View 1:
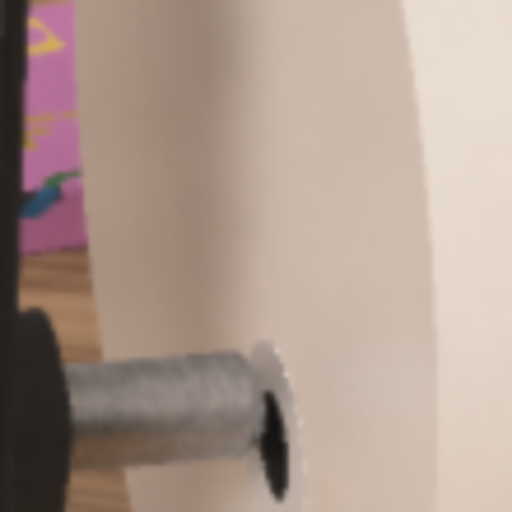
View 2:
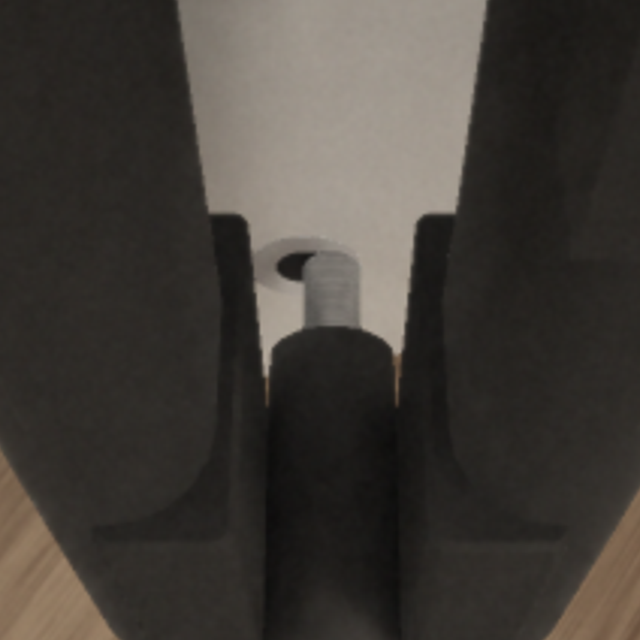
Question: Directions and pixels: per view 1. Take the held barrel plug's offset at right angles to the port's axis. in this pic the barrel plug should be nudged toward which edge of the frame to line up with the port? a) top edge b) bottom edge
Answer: b
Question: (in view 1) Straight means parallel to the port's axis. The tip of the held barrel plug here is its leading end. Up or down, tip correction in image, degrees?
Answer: Up 3°
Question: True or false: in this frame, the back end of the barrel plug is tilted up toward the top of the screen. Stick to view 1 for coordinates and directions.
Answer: True
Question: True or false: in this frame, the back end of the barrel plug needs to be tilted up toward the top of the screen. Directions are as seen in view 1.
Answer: False
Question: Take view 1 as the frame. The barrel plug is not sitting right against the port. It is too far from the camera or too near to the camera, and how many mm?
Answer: Too near to the camera, by 4.0 mm.
